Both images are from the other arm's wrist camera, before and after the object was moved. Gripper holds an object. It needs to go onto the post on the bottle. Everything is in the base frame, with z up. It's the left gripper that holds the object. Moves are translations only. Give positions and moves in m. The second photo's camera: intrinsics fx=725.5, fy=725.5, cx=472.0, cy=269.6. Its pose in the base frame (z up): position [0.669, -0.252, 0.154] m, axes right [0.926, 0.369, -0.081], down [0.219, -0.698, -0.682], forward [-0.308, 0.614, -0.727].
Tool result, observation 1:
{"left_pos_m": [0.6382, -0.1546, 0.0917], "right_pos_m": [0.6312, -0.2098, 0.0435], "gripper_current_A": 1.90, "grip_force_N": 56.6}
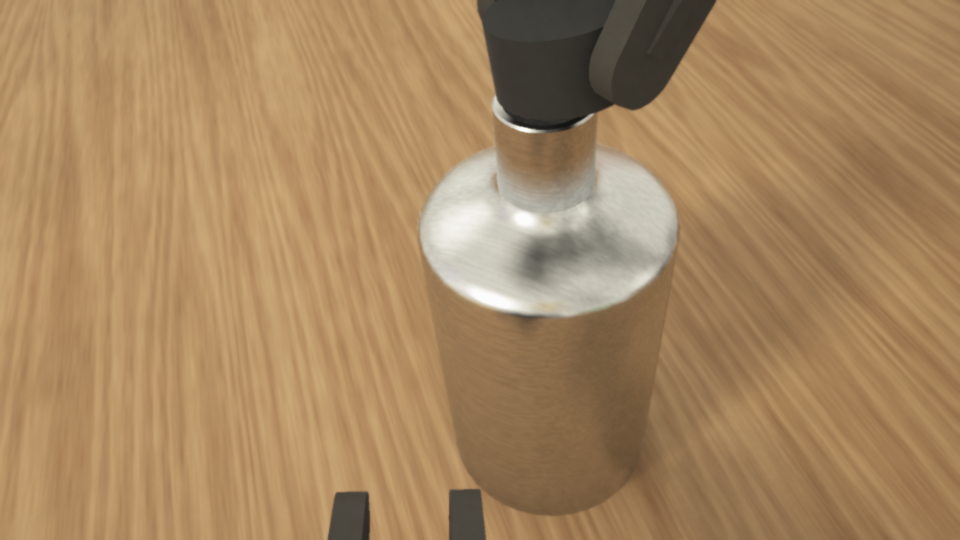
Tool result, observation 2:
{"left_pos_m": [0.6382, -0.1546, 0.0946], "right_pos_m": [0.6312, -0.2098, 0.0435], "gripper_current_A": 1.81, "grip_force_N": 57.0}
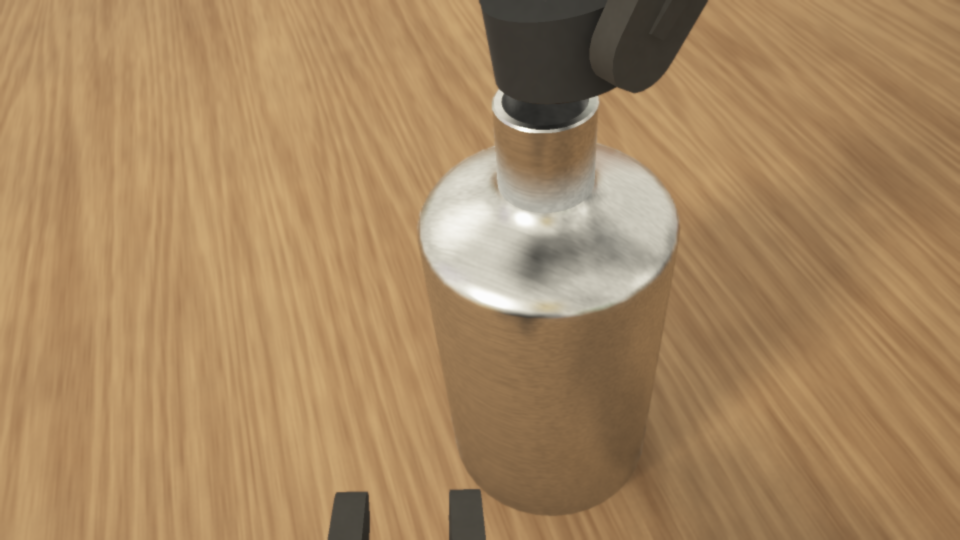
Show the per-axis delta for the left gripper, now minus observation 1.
[0.0000, 0.0000, 0.0029]
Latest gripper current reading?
1.81 A
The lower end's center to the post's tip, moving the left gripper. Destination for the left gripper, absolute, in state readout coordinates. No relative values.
[0.6336, -0.1520, 0.0863]
